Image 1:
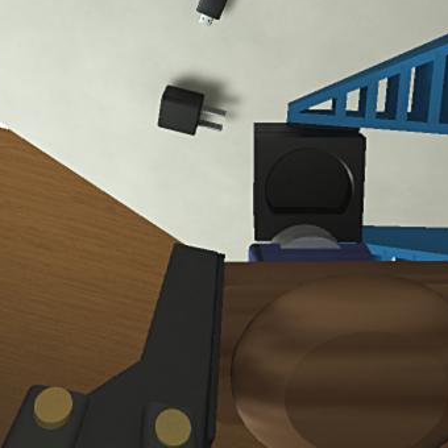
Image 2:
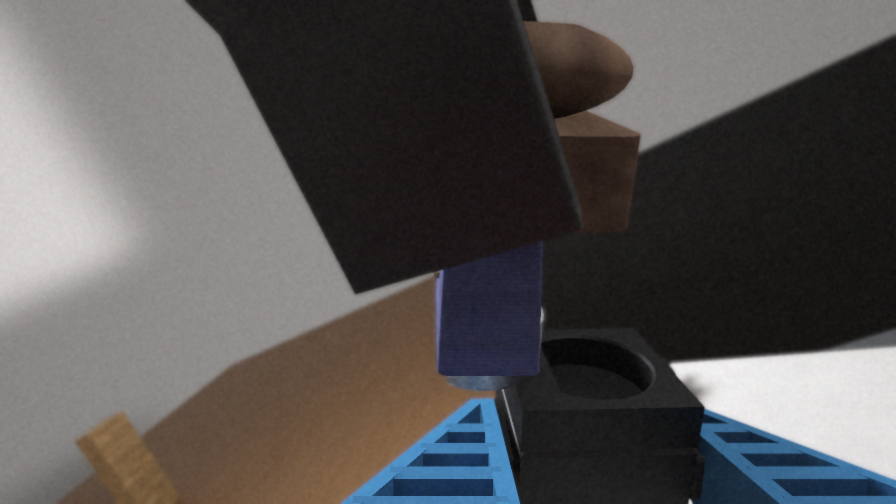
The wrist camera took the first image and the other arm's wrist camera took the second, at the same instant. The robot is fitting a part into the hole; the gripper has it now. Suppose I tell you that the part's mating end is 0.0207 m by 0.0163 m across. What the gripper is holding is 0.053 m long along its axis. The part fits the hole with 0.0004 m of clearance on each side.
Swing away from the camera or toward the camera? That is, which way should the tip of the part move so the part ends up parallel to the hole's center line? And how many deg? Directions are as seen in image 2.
5 deg toward

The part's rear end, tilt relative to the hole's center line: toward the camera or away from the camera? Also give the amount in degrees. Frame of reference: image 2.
5 deg toward

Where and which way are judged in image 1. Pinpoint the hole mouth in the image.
(309, 190)

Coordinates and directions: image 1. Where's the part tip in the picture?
(302, 261)

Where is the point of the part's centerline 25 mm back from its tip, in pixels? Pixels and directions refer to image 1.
(325, 309)

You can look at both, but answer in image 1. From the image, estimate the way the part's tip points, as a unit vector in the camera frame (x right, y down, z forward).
[-0.03, -0.17, 0.98]

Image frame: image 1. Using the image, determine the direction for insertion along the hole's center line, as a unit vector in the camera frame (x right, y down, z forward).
[0.06, -0.18, 0.98]

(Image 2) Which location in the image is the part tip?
(479, 356)

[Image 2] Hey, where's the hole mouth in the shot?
(586, 363)

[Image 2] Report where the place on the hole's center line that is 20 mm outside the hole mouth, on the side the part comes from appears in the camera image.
(596, 253)

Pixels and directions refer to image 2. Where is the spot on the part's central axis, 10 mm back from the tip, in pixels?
(481, 304)

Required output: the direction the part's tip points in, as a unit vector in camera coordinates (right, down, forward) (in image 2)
[-0.02, 0.93, 0.37]

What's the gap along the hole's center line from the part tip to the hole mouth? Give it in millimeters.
1.0 mm

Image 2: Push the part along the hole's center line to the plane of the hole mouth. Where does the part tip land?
(479, 361)

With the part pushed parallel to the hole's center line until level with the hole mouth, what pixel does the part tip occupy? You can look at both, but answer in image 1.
(302, 260)
